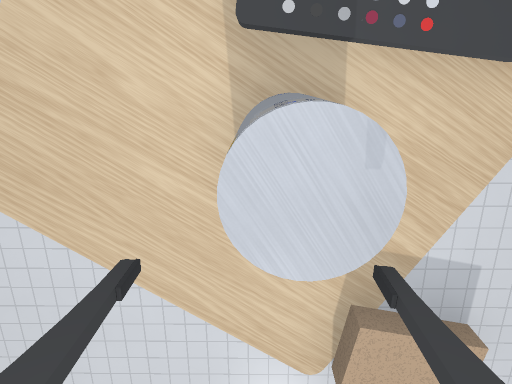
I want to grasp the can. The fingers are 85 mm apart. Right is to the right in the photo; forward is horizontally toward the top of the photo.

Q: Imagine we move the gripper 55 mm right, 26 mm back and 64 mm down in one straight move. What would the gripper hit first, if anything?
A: Nothing
